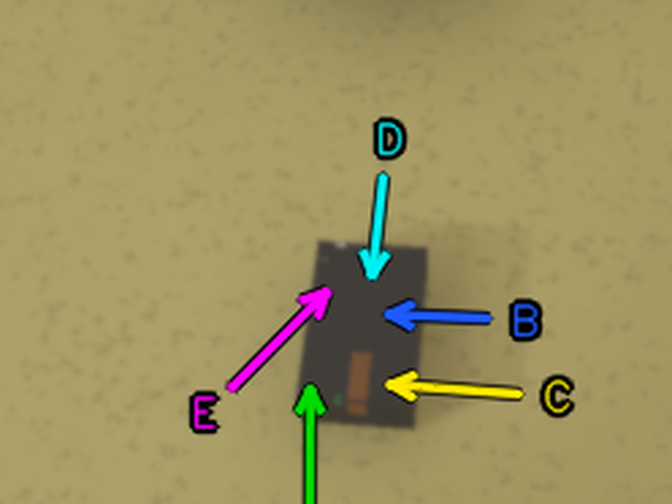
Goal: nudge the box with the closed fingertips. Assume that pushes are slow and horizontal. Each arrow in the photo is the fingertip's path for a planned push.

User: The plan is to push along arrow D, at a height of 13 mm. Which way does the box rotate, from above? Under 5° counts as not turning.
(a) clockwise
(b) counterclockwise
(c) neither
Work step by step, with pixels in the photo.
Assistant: The push goes from [383, 177] to [372, 275].
In the photo, it goes mostly down.
The center of mass is at [365, 333].
The push's line passes through the center of mass.
Pushing down, through the center of mass, slides it with almost no turn.
Answer: c
